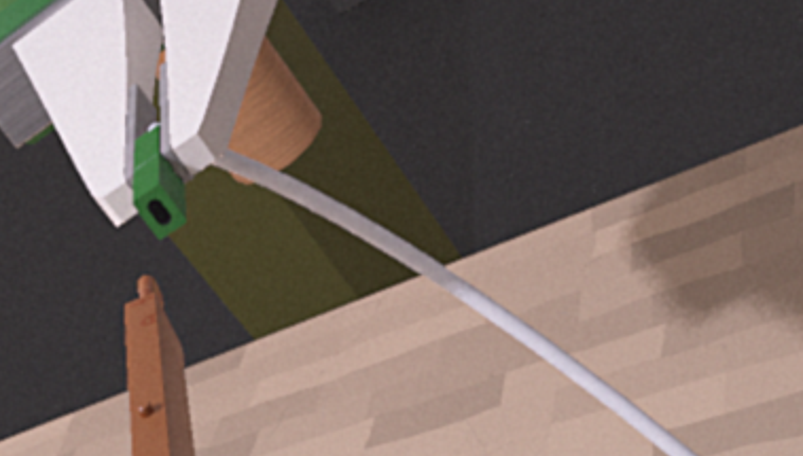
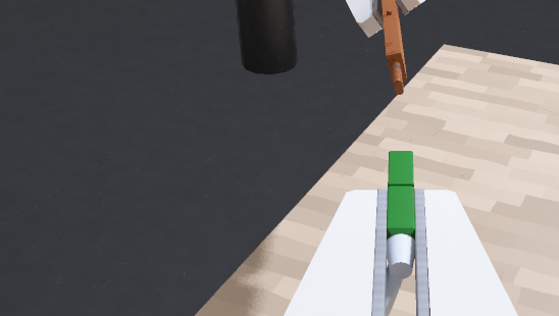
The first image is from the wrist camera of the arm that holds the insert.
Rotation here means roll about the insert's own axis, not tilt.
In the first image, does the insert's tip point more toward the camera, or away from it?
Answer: Away
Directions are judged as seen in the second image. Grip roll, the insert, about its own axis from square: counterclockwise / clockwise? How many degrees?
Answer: Clockwise, 22°
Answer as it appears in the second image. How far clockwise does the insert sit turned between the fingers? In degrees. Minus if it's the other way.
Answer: 22
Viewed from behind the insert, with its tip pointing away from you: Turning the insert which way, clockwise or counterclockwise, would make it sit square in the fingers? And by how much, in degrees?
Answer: Clockwise, 22°
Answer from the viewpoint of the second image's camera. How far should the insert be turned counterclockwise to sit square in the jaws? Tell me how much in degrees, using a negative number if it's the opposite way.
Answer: 22
